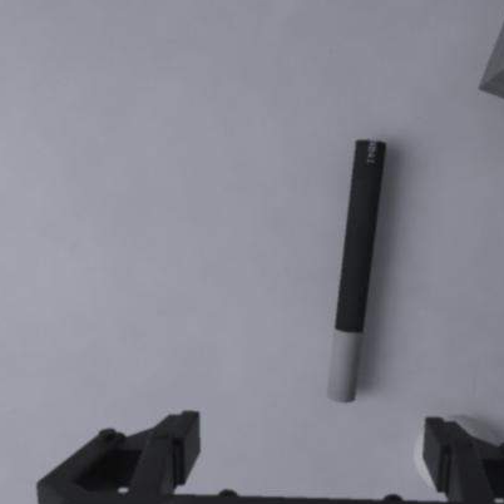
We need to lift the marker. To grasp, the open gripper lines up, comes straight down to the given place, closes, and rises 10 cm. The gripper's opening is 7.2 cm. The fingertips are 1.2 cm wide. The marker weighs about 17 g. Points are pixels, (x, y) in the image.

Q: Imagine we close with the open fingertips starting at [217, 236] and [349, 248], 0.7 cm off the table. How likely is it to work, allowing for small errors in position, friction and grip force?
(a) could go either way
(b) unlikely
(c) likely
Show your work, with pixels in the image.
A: Way in: a finger hits the marker at [361, 237].
Answer: b
